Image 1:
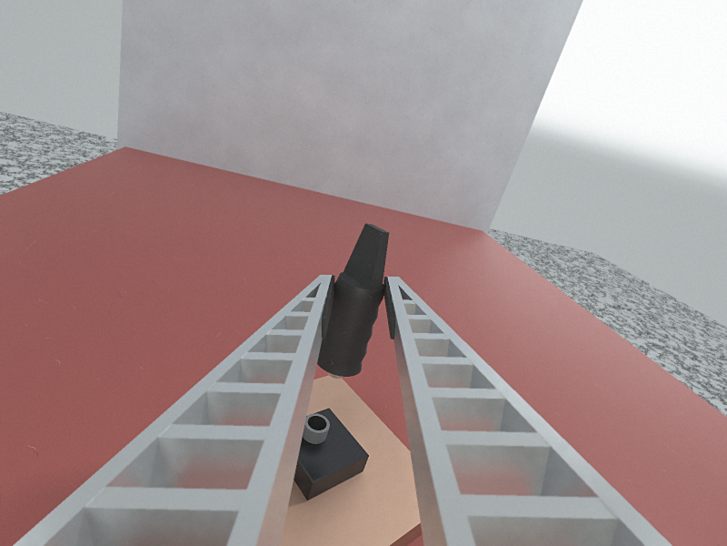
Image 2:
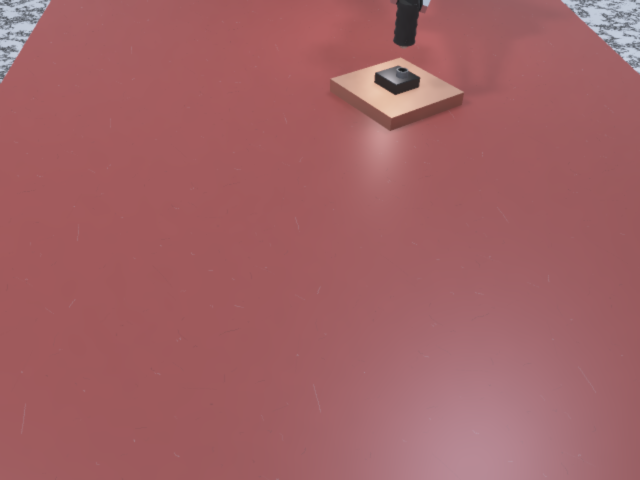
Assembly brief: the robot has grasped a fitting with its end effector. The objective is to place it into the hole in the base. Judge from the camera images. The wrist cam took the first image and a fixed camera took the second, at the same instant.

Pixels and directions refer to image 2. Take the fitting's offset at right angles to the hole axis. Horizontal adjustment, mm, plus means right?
1.5 mm
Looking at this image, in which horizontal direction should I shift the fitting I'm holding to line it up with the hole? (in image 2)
To the right.
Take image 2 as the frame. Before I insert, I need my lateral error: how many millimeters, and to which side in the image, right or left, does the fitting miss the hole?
1.5 mm, left
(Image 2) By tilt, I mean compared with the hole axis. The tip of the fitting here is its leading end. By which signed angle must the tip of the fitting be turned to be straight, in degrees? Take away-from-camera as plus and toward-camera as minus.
-5°
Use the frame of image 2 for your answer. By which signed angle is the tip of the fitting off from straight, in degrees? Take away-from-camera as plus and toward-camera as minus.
+5°
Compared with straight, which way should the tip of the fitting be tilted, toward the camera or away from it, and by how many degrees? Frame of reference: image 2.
Toward the camera, 5°
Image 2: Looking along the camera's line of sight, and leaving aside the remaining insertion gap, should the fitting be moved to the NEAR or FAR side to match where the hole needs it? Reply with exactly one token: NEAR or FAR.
FAR
